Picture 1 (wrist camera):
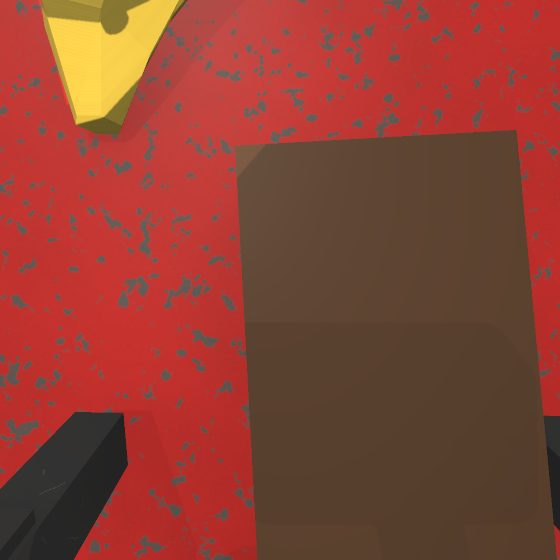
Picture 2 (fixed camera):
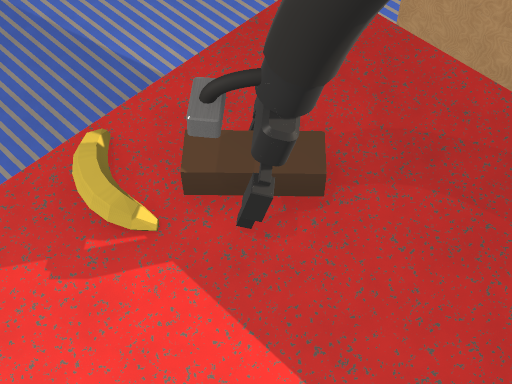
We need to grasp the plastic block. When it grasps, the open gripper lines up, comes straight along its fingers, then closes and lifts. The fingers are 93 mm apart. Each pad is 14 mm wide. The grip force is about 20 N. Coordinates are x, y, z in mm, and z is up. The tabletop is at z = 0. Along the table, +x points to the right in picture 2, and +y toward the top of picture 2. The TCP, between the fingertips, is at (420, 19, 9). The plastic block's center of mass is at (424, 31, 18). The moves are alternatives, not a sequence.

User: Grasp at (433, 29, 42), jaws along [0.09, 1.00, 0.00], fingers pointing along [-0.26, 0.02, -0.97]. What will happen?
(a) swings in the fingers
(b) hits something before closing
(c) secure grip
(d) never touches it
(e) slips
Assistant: d

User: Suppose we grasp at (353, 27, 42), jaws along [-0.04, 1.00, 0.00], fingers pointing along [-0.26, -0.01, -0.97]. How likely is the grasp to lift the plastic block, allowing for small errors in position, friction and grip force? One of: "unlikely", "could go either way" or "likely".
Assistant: unlikely

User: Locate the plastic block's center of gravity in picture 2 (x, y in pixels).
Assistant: (254, 163)

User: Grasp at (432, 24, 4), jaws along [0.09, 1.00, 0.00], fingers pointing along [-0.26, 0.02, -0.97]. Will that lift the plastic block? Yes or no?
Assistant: Yes

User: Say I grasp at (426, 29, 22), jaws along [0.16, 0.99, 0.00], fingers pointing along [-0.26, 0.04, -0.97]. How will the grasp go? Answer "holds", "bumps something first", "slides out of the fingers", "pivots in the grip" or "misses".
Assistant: holds

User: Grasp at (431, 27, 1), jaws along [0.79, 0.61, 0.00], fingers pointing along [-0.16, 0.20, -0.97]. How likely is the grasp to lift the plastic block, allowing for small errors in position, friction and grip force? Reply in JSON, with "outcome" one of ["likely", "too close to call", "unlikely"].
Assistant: {"outcome": "unlikely"}

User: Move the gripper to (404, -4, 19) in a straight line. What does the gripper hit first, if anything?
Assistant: The plastic block

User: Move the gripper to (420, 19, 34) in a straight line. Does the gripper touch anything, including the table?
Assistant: No
